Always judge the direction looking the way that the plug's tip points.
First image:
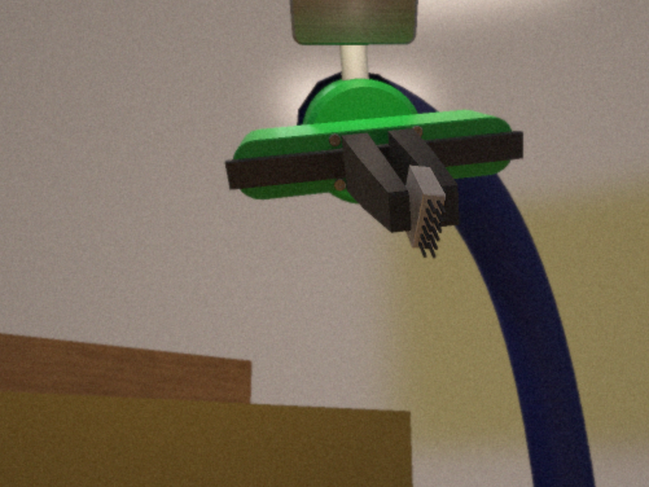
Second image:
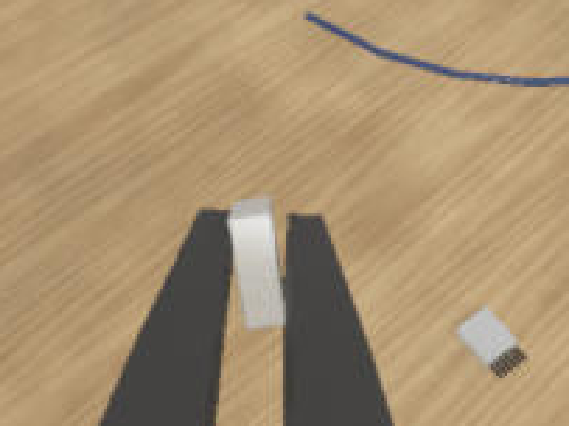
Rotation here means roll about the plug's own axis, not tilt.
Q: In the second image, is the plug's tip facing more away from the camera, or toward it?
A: Away

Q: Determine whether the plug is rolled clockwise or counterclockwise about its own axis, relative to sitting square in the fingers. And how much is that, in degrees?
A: 12° counterclockwise
